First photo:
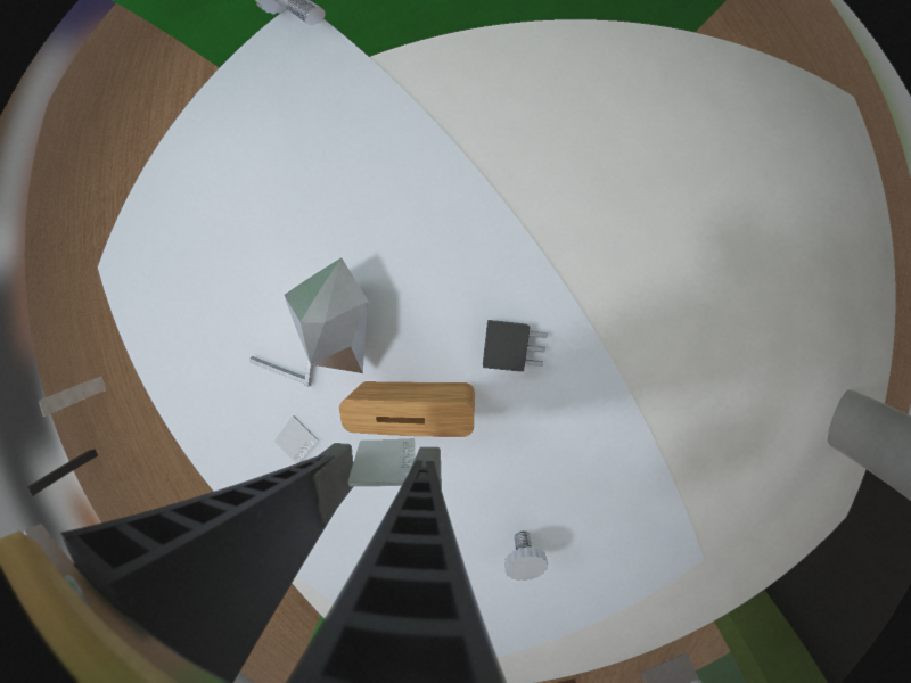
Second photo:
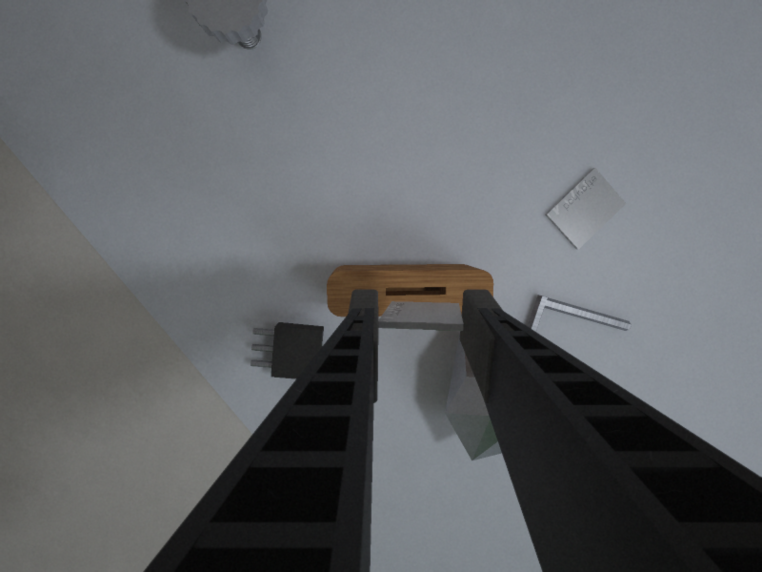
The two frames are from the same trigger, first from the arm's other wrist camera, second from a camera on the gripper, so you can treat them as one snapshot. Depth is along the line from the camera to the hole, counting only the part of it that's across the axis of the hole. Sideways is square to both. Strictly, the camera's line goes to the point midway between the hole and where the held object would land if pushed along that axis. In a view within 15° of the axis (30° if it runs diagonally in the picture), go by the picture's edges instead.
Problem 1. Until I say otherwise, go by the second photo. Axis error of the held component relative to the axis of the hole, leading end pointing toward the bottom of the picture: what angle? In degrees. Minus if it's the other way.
0
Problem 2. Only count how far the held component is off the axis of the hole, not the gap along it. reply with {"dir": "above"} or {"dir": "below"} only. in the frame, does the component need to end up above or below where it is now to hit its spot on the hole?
{"dir": "above"}
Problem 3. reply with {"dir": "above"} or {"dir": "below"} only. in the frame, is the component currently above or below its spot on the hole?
{"dir": "below"}
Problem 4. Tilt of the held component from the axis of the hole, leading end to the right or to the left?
Right
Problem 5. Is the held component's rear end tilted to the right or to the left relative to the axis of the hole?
Left
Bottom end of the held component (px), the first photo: (387, 441)
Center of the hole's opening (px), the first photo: (400, 420)
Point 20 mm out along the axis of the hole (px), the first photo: (390, 439)
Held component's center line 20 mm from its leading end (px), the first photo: (384, 466)
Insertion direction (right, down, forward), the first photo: [0.05, -0.19, 0.98]
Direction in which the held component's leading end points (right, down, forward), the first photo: [-0.15, -0.18, 0.97]
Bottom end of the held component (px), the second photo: (424, 305)
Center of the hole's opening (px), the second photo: (415, 291)
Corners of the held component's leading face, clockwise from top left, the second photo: (391, 301), (458, 303), (458, 308), (391, 306)
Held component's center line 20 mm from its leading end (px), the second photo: (422, 316)
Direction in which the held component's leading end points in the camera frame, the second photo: [0.15, -0.14, 0.98]
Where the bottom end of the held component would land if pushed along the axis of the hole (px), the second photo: (415, 294)
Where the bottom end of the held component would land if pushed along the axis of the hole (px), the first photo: (399, 418)
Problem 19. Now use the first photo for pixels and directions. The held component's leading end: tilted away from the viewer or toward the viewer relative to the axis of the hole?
Away
